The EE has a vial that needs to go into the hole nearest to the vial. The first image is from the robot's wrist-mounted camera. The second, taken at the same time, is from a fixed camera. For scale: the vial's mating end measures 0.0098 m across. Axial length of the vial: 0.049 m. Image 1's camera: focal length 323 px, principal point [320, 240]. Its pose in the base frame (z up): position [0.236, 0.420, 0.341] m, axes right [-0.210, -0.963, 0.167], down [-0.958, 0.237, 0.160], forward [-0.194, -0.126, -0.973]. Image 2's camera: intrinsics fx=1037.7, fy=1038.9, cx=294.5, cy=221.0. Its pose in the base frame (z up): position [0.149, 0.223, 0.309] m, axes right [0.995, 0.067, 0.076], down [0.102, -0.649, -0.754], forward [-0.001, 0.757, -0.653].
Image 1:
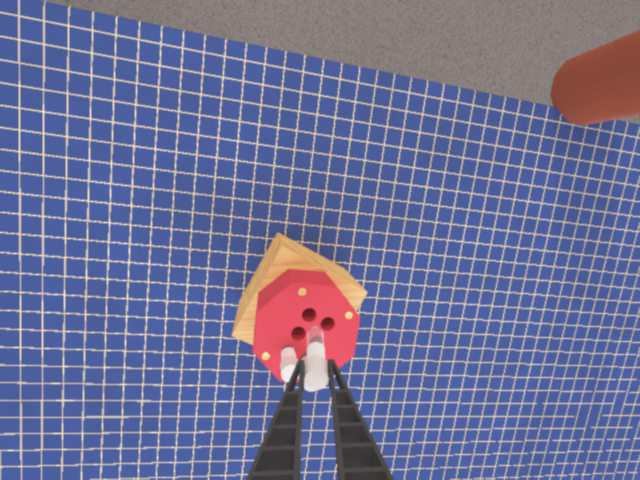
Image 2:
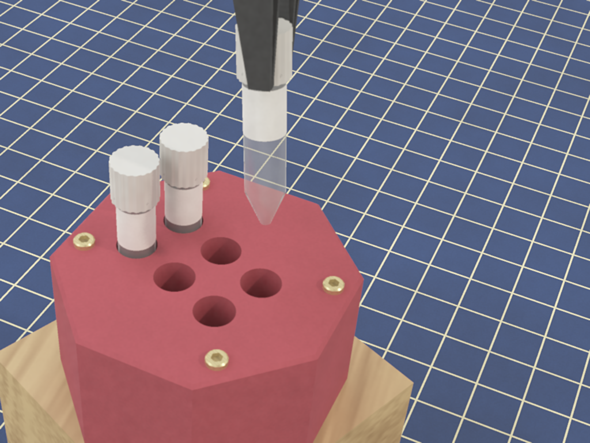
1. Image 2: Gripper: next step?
Tilt the vial's rear end 4° to the right and 9° nearer to the camera, pivoting on its tip. Shift the vial 1.1 mm further from the camera. Then guide it straight in.
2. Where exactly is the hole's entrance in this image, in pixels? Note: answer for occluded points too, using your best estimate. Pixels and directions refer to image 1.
[309, 315]
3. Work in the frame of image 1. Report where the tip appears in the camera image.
[315, 327]
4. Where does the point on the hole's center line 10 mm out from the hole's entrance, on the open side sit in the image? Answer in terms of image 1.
[311, 320]
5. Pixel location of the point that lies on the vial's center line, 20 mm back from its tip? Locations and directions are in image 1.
[315, 345]
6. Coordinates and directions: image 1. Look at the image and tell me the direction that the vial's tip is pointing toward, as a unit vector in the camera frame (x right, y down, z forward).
[-0.03, -0.27, 0.96]
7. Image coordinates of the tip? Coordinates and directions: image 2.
[265, 222]
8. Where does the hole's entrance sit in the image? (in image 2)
[261, 282]
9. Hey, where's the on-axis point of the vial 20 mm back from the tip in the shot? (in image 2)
[264, 147]
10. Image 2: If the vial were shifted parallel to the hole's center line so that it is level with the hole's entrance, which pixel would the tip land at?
[260, 285]
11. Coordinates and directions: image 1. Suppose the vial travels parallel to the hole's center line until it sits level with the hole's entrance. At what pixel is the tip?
[310, 314]
